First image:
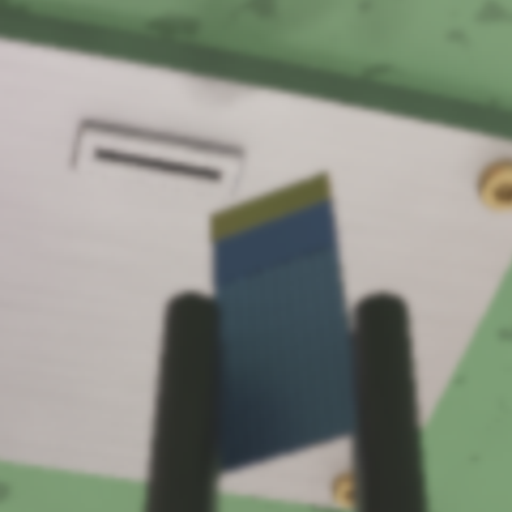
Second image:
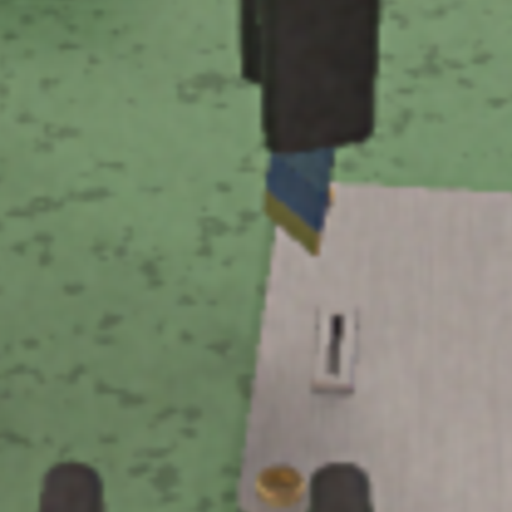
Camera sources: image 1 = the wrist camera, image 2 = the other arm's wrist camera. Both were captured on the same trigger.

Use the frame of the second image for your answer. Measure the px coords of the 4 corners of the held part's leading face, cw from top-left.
(261, 212), (266, 210), (319, 256), (314, 257)

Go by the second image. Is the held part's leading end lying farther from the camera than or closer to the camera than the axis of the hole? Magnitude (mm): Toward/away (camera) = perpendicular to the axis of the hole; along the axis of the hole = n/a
farther, 10.1 mm

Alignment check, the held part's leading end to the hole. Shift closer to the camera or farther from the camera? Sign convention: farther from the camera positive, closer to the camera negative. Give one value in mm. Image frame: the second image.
-10.1

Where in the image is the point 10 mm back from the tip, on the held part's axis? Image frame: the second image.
(299, 173)

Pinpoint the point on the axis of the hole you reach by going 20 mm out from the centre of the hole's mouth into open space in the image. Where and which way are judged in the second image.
(344, 228)

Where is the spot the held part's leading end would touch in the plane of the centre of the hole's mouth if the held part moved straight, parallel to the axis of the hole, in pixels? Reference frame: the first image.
(264, 125)

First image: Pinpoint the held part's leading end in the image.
(269, 194)

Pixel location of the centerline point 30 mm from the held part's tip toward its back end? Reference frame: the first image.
(290, 439)

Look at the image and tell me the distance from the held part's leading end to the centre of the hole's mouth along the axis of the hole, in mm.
11.7 mm

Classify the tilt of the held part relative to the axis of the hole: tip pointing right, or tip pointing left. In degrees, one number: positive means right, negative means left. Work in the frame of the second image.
-5

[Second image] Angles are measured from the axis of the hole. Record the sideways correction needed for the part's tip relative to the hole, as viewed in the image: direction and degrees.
Right, 5°

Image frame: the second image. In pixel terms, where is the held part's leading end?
(289, 233)

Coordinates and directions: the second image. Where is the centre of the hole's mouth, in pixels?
(335, 343)

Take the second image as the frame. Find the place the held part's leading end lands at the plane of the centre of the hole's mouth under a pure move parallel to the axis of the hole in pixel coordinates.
(287, 298)

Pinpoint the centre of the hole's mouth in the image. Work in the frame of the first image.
(158, 165)

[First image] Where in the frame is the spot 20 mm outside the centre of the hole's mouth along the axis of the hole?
(155, 290)

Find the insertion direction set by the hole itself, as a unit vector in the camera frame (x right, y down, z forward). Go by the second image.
[0.02, 0.69, 0.73]

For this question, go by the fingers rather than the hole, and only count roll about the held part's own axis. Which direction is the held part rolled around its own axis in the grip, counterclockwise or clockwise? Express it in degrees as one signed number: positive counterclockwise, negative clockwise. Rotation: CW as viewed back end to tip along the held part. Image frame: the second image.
24

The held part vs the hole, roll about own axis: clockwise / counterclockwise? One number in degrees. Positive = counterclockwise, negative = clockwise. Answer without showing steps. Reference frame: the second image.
40

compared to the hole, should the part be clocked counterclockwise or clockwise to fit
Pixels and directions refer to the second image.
clockwise

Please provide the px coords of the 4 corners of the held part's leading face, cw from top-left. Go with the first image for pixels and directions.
(208, 213), (327, 169), (330, 174), (212, 218)

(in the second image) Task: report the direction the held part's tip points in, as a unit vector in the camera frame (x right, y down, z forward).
[-0.08, 0.71, 0.70]

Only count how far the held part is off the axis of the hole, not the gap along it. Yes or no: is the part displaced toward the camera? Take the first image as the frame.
Yes

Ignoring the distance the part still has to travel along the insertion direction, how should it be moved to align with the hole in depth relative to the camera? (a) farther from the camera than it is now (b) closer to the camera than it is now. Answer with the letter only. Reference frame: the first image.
a
